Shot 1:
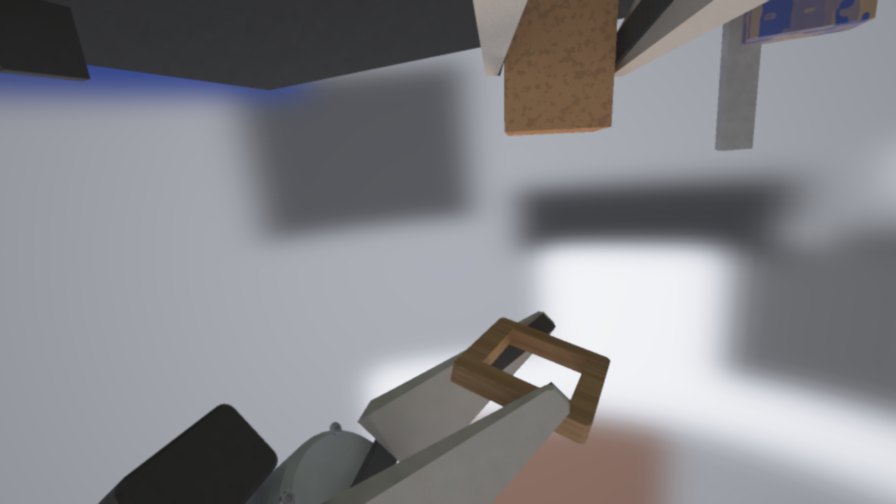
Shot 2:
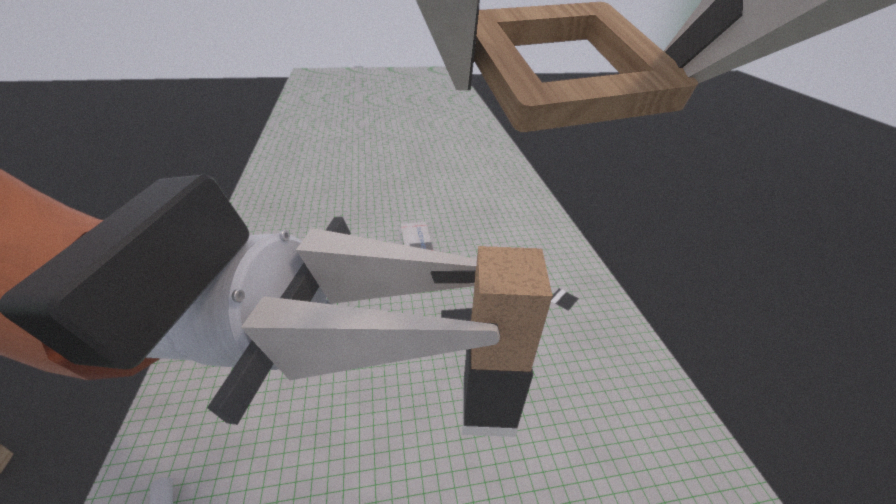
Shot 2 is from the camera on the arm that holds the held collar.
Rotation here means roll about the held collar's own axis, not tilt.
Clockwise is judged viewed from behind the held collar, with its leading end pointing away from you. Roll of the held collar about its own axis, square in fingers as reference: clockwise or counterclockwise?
counterclockwise
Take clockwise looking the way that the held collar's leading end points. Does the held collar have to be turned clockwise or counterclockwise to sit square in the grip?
clockwise
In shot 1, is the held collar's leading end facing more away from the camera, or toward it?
toward
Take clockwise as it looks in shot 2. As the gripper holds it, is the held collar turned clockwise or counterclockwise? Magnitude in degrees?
18° counterclockwise
